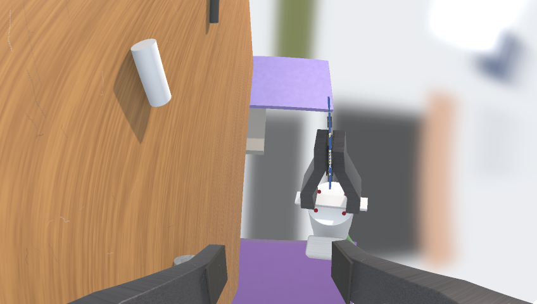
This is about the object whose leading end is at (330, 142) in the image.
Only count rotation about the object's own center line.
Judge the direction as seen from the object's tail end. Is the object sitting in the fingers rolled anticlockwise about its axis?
No
